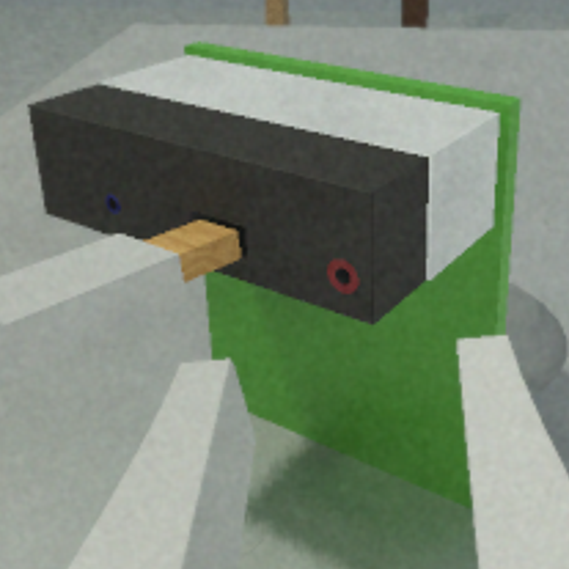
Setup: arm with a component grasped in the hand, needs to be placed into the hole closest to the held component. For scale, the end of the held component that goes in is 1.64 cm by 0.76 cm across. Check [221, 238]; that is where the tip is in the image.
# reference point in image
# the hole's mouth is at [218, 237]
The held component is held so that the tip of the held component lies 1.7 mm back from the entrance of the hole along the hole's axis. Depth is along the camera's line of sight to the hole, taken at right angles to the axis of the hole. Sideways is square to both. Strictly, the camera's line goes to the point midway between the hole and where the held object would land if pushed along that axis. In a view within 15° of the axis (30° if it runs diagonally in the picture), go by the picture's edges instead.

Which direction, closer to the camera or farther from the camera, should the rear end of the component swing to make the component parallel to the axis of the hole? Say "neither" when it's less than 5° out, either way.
Closer
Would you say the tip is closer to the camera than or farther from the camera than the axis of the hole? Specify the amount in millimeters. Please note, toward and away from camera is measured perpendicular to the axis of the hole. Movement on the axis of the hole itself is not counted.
Closer, 2.7 mm
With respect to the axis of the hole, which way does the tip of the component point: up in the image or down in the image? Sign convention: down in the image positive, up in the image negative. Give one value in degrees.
6
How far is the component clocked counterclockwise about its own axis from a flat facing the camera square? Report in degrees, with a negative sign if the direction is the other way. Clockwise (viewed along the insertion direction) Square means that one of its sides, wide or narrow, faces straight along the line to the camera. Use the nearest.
-24
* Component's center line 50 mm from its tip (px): [39, 312]
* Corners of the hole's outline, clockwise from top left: [190, 212], [244, 228], [246, 262], [193, 245]
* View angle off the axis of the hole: 50°
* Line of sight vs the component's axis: 59°
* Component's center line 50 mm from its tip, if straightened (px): [64, 325]
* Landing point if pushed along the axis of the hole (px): [225, 235]
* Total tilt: 11°
